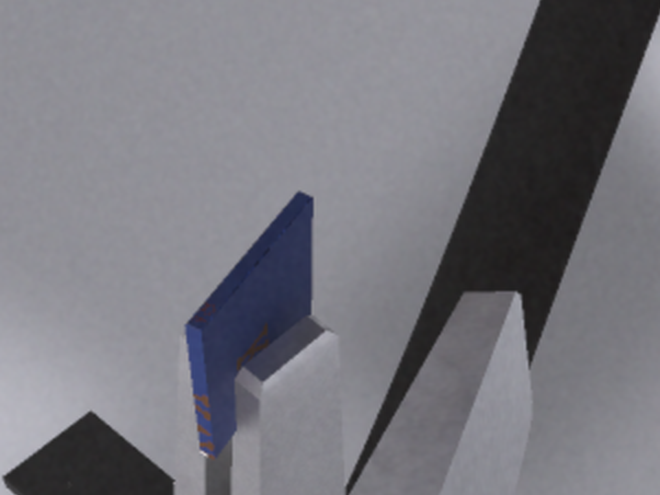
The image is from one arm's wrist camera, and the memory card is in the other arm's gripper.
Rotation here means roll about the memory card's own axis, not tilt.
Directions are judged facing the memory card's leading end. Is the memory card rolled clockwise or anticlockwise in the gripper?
Anticlockwise

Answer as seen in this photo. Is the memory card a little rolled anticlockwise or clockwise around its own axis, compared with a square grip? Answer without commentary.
Anticlockwise

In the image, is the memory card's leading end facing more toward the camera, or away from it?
Toward

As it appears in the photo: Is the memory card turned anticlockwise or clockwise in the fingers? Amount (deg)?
Anticlockwise, 14°

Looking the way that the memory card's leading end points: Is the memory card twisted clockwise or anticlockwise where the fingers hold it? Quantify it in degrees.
Clockwise, 14°
